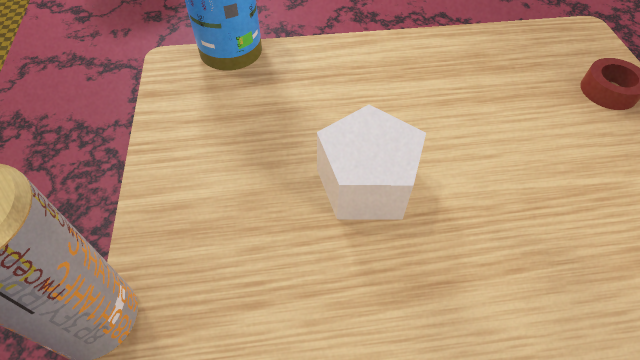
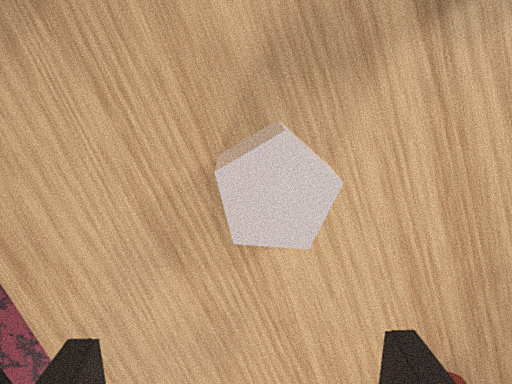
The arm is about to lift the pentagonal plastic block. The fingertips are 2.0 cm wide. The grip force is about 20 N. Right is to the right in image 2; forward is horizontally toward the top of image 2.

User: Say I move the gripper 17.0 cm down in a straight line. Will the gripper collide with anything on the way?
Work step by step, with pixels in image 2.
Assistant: Path of the gripper's tip: (244, 367) to (241, 178)
Height above the table: 19.5 cm to 2.5 cm
After 15.1 cm, a finger hits the pentagonal plastic block at (299, 201).
Answer: Yes
